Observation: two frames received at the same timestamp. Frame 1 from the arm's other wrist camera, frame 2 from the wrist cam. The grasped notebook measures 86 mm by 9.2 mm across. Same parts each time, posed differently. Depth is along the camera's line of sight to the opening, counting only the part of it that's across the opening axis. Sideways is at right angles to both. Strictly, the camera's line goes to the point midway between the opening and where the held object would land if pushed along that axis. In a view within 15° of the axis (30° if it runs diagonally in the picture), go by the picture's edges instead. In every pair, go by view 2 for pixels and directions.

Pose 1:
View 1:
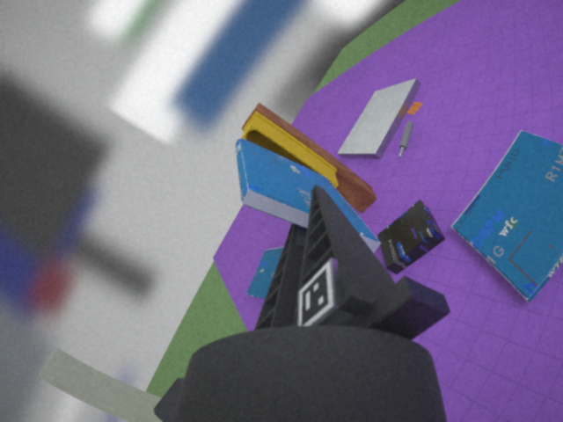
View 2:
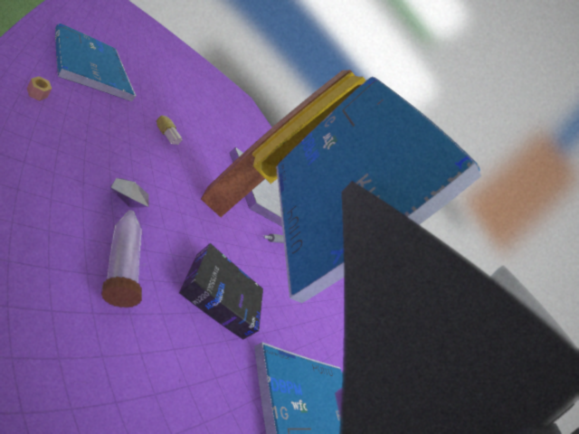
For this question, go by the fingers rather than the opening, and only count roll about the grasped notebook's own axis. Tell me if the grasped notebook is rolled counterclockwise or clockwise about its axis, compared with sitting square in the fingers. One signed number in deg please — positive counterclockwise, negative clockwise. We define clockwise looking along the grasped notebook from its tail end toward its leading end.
-1

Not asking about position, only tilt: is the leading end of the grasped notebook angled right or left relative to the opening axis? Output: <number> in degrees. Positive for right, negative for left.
-3

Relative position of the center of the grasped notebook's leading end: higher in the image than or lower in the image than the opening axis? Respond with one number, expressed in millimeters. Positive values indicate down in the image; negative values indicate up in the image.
-5.2

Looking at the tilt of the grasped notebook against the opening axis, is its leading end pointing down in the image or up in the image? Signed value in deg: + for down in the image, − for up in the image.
-14
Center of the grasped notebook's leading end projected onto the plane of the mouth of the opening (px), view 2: [324, 123]
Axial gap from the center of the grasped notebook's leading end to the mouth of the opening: 8.2 mm

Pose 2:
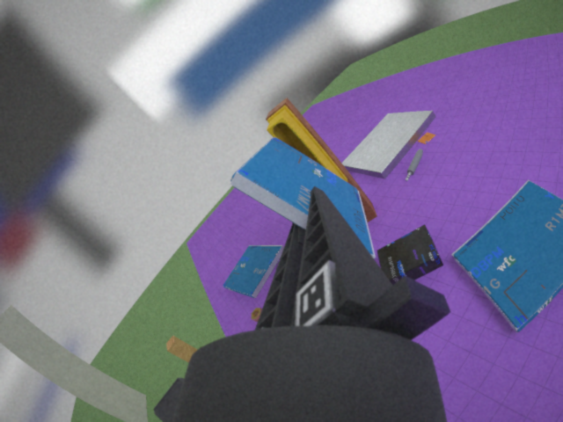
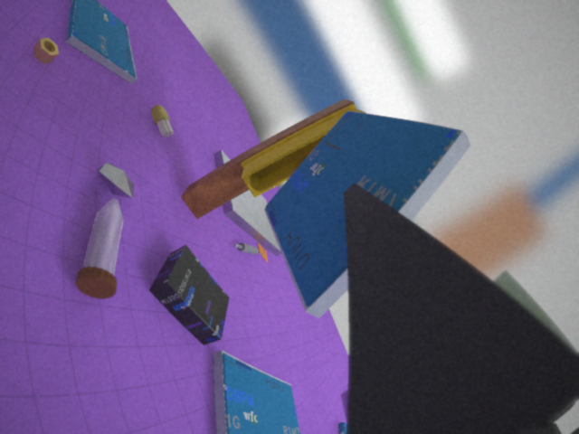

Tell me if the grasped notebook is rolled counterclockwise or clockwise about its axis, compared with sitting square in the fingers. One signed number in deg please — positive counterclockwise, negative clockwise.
0

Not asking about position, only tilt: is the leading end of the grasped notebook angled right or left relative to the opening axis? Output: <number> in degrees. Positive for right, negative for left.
-10

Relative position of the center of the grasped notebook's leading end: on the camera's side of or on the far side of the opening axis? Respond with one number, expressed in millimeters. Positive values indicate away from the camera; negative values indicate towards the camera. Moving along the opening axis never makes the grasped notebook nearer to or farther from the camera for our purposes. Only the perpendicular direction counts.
2.7
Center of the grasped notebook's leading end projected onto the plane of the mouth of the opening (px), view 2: [309, 159]
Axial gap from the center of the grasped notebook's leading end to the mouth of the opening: 7.0 mm

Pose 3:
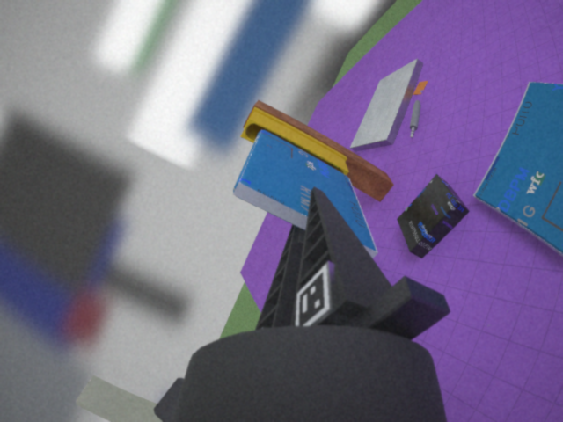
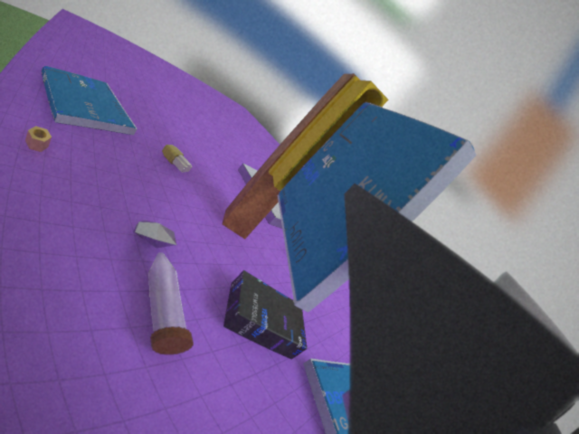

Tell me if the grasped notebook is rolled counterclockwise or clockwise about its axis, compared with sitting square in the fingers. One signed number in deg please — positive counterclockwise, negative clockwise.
0

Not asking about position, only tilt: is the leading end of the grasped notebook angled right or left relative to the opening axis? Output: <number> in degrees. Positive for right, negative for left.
-1

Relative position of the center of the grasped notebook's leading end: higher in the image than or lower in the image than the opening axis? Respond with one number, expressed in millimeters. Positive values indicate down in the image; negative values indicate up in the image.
6.6

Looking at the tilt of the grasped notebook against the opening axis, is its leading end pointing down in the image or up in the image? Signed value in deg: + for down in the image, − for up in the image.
-1
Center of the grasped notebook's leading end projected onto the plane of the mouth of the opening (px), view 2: [325, 152]
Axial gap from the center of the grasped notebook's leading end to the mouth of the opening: 0.5 mm
